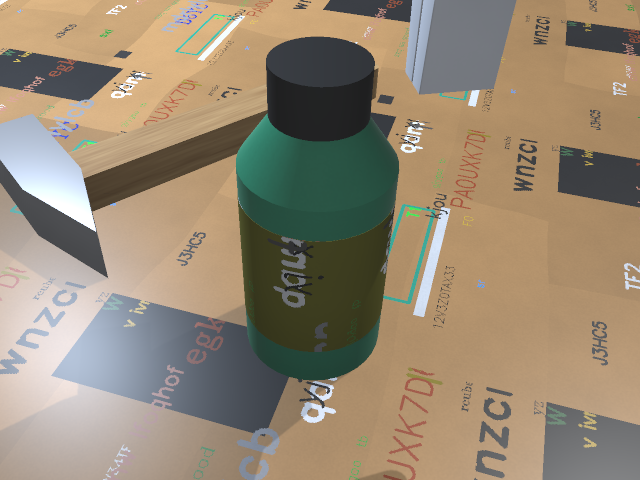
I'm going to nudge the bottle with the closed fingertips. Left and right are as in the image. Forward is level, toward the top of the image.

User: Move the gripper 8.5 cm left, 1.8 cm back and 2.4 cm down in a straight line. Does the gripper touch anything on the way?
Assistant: Yes
